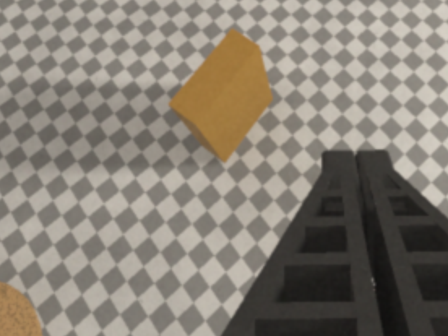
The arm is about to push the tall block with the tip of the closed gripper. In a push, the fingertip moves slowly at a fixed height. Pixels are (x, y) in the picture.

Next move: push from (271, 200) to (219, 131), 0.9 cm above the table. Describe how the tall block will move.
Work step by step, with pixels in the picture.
In the picture, it goes mostly up.
The center of mass is at (228, 101). Projected to the push's height, it's at (236, 118).
The push's line passes left of the center of mass.
Pushing up, left of the center of mass, turns it clockwise.
Answer: It slides, and turns clockwise by about 40° (seen from above).
